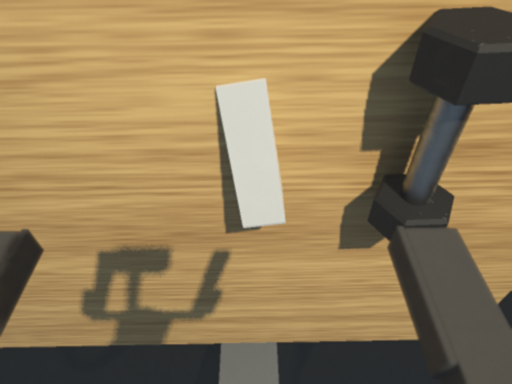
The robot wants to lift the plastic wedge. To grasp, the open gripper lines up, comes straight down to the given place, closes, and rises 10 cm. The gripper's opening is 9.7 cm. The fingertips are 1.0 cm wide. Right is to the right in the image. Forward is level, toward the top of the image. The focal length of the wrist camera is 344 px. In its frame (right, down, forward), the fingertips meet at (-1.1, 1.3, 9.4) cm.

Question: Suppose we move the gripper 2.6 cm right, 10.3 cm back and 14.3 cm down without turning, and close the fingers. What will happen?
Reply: It's held firmly, and lifts cleanly.

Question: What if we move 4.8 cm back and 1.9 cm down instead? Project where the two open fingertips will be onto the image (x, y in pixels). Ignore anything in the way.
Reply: (110, 272) and (345, 270)

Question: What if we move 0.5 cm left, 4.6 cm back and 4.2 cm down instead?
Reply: (113, 224) and (326, 222)

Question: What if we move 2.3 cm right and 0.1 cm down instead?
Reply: (122, 234) and (471, 231)

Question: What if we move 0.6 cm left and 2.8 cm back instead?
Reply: (56, 290) and (349, 287)

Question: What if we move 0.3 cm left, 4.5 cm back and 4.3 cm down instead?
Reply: (116, 223) and (329, 221)
